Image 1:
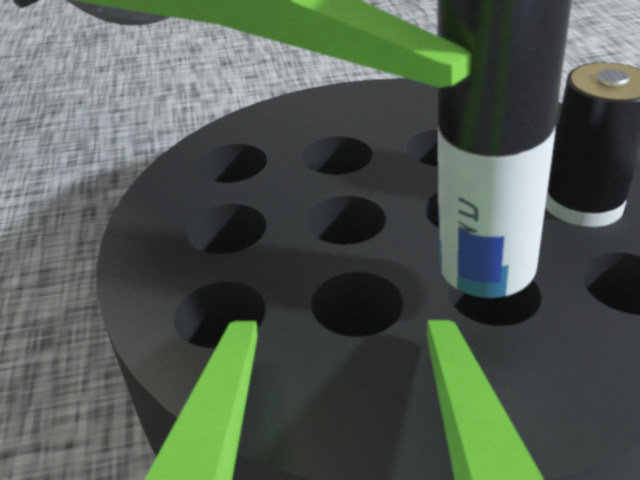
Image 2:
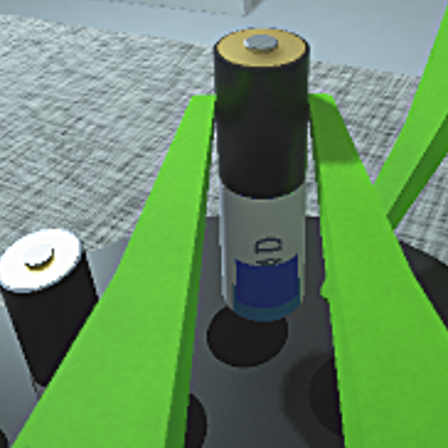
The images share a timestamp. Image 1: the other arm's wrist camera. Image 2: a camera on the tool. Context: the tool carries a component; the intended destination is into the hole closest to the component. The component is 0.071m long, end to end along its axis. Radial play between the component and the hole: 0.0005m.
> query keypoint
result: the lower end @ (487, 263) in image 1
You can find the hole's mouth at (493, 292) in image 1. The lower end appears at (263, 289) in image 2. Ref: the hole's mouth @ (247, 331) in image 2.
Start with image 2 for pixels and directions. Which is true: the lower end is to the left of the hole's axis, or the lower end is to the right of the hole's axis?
Right
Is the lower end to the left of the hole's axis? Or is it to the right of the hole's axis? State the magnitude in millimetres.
6 mm right
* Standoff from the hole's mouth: 13 mm
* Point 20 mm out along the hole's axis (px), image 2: (238, 275)
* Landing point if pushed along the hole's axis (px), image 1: (481, 306)
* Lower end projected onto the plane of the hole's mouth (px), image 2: (268, 327)
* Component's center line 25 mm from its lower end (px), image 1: (492, 174)
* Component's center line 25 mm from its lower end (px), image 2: (262, 212)
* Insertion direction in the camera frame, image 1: [0.05, 0.76, 0.65]
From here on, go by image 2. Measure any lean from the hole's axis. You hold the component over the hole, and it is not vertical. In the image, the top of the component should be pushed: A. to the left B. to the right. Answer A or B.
A
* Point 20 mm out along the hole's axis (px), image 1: (503, 227)
